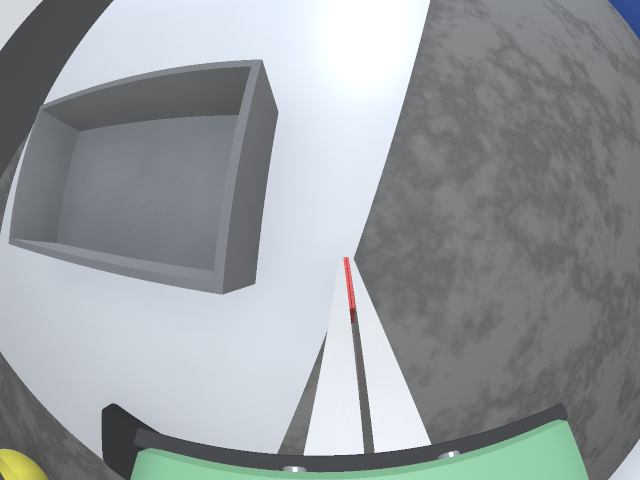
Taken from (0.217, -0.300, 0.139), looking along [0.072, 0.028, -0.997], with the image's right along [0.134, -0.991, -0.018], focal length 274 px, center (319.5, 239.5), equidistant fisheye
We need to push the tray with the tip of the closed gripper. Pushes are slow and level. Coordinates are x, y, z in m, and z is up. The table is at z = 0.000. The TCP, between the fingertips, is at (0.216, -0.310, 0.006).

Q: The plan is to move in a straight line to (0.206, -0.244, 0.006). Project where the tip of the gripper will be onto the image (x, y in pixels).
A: (213, 265)

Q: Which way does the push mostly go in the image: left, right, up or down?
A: left

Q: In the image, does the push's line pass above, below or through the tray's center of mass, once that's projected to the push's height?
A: Below it

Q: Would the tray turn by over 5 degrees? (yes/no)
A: yes
